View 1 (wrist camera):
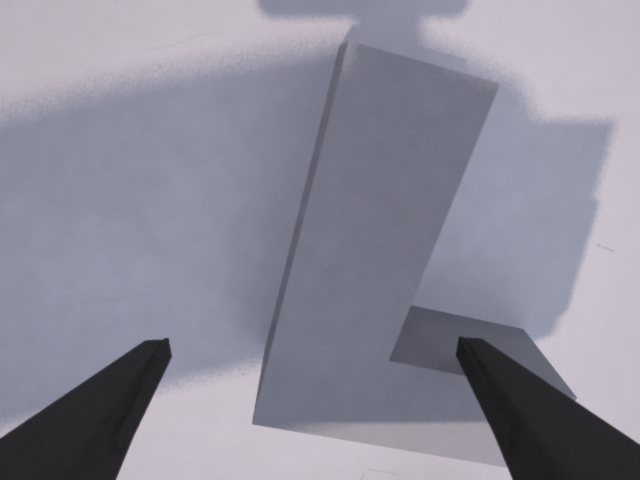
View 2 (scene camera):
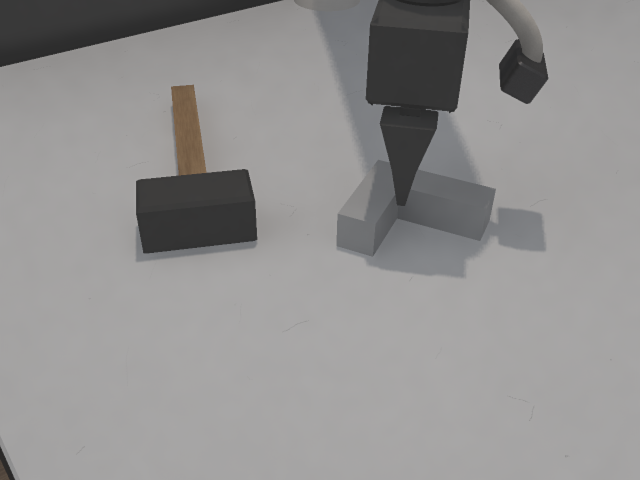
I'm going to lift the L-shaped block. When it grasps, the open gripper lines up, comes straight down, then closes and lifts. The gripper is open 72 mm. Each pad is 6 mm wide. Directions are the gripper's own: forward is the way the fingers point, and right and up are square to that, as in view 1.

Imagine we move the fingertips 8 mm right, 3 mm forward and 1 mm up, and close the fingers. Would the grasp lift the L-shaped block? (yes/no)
yes

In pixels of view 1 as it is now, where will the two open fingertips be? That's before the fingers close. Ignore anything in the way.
[205, 335] and [486, 333]
